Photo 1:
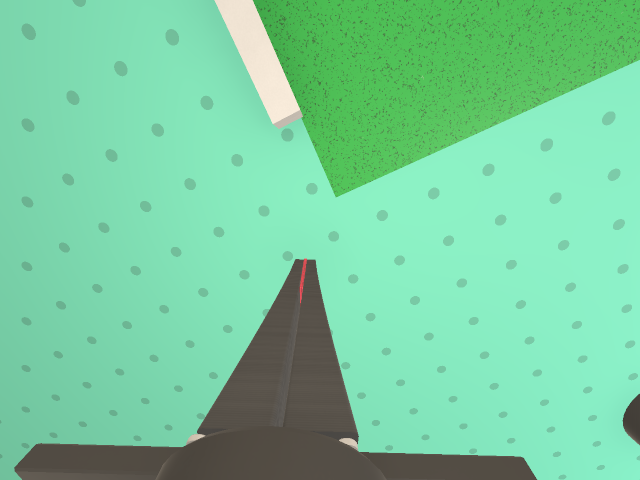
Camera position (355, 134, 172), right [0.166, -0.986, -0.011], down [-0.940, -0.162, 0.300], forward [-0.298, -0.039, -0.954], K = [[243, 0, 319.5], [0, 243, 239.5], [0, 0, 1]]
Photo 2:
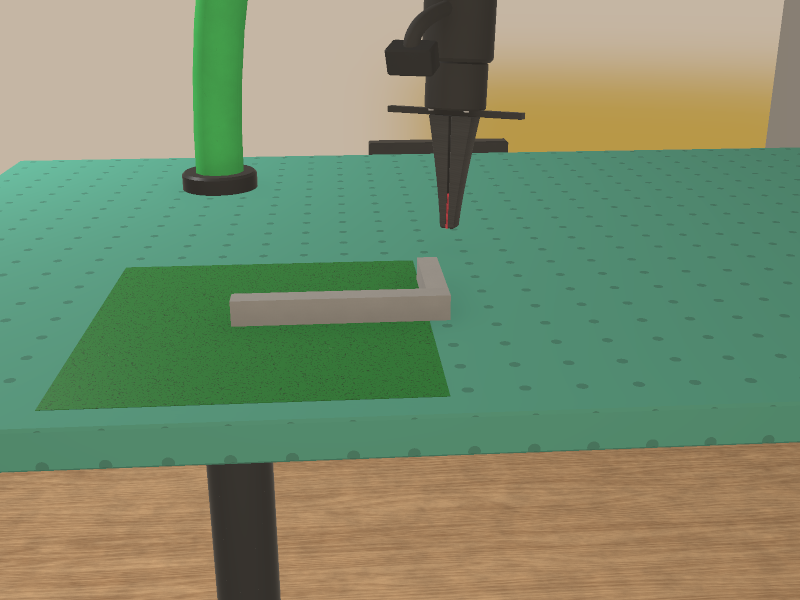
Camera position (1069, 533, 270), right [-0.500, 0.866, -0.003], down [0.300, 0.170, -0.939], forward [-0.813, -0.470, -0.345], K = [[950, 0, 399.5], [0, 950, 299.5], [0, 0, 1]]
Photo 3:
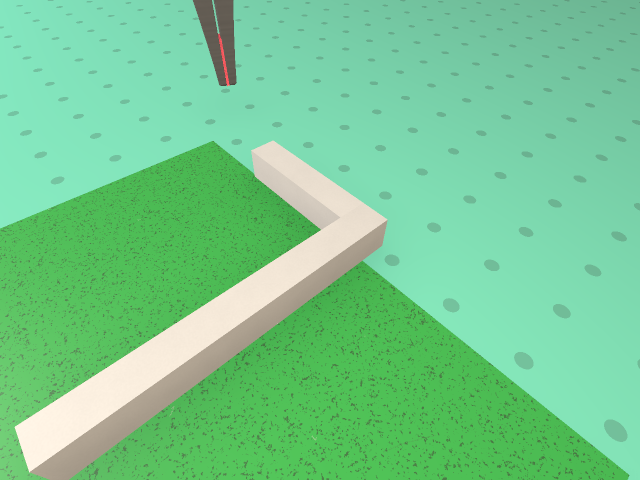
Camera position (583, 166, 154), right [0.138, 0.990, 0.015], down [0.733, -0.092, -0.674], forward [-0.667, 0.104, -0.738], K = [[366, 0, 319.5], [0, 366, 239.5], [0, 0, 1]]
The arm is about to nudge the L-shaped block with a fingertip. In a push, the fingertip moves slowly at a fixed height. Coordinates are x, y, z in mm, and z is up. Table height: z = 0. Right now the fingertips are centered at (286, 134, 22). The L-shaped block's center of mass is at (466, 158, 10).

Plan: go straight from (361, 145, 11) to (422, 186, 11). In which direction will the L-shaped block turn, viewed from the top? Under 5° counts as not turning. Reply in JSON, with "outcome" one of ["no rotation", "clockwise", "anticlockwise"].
{"outcome": "clockwise"}
